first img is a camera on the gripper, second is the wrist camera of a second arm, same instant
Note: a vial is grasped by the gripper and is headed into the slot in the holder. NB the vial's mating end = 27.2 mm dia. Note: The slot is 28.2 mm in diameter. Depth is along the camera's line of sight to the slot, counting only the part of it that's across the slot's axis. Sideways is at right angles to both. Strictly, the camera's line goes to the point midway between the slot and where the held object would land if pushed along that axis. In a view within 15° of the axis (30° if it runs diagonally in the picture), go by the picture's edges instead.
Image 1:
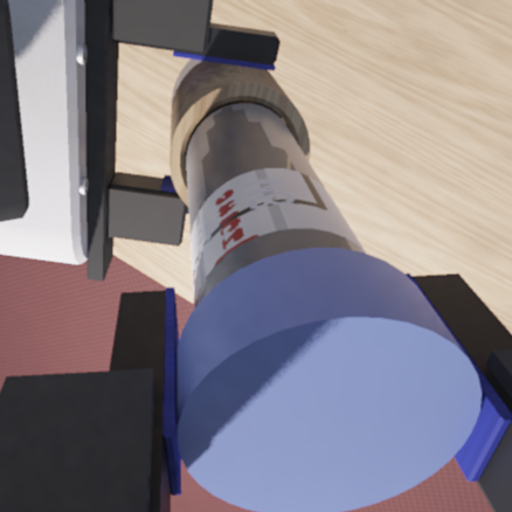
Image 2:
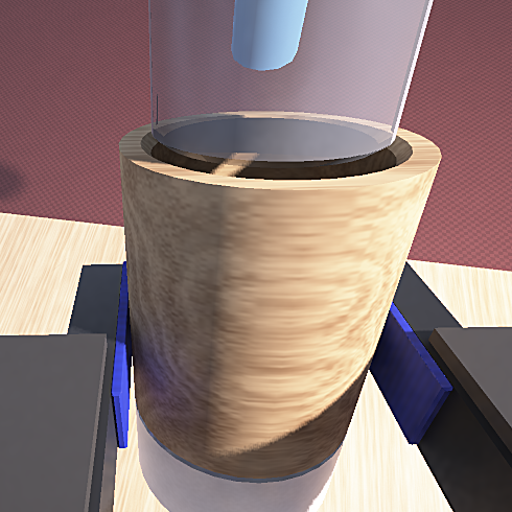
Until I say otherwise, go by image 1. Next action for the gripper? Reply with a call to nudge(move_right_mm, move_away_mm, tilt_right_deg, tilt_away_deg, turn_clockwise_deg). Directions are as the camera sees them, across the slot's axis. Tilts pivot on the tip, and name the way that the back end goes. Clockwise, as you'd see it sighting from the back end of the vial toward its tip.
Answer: nudge(-0.1, 0.3, 0, 0, 0)
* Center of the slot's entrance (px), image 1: (239, 161)
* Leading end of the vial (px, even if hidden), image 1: (239, 160)
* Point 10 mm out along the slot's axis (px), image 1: (243, 175)
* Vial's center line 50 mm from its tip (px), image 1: (270, 258)
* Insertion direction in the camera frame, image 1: [-0.01, -0.63, 0.78]
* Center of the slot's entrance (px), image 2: (268, 139)
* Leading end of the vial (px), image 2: (265, 137)
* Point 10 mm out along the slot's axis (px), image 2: (280, 41)
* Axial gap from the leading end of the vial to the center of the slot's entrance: 0.2 mm
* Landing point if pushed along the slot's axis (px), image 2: (265, 139)
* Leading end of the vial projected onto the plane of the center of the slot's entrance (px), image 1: (239, 159)
